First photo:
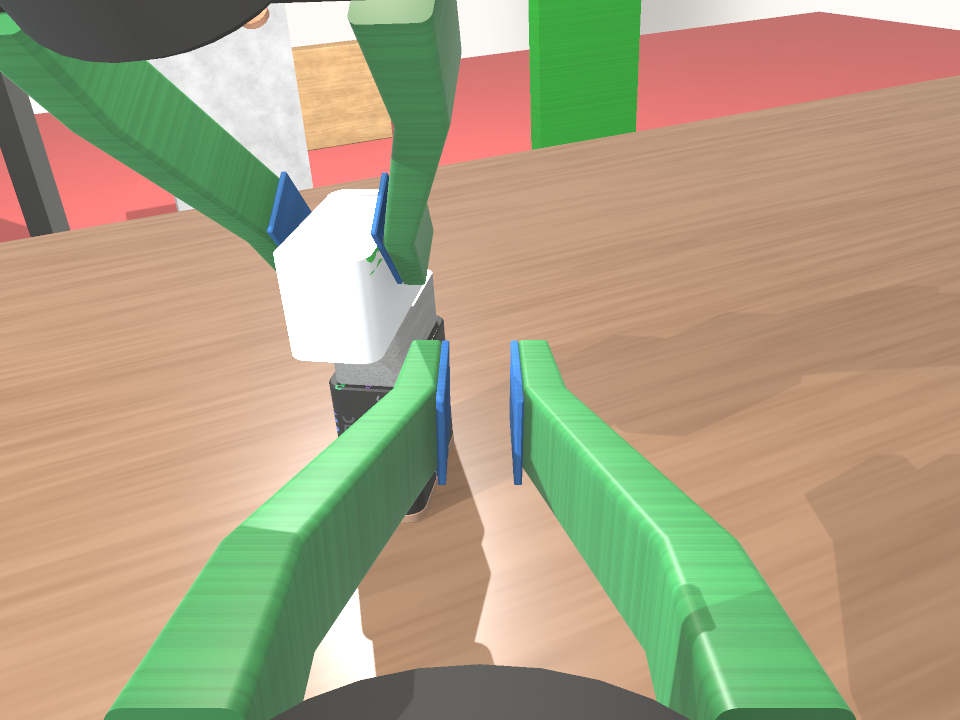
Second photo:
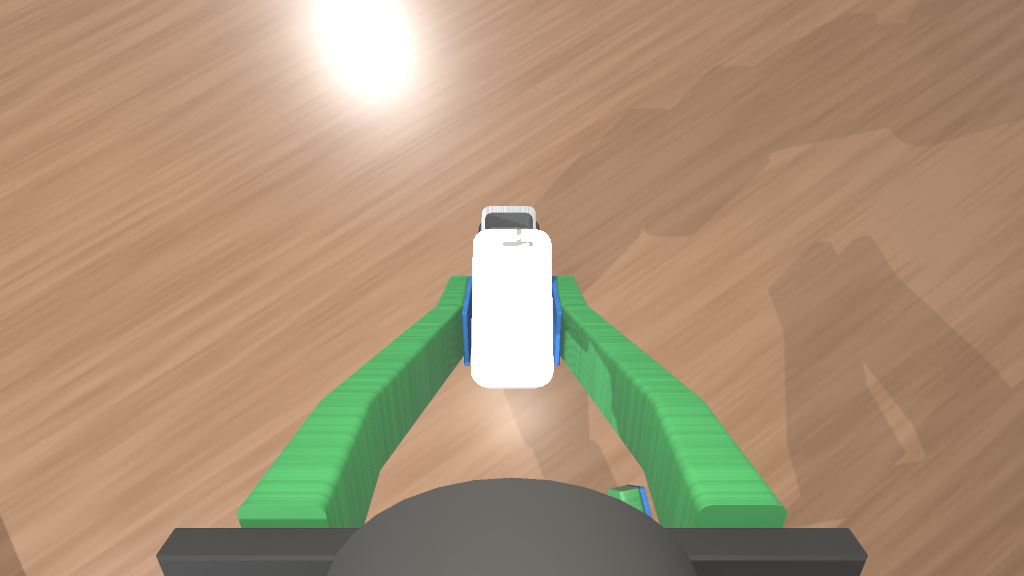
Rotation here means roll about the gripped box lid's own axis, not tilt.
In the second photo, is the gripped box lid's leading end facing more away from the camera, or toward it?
Away
